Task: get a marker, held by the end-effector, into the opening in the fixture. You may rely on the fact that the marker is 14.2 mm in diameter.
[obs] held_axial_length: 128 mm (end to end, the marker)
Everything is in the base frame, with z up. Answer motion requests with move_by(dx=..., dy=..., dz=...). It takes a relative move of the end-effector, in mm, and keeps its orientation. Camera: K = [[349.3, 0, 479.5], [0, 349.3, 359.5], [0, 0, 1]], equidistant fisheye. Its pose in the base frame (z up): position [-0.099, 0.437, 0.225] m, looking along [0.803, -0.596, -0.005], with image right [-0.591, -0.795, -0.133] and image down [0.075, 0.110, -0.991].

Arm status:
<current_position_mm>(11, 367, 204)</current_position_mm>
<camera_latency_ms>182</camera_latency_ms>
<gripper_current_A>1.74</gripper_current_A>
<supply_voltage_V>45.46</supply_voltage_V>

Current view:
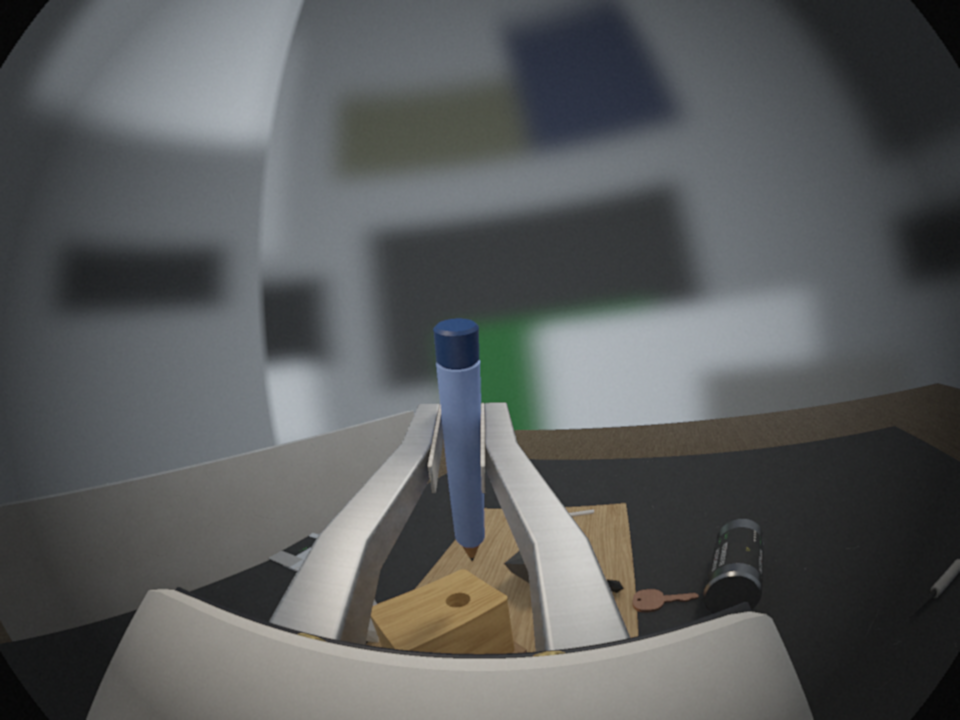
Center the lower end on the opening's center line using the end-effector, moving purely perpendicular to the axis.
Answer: move_by(dx=17, dy=5, dz=0)

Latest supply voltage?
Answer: 45.46 V

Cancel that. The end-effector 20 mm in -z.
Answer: move_by(dx=0, dy=0, dz=-20)
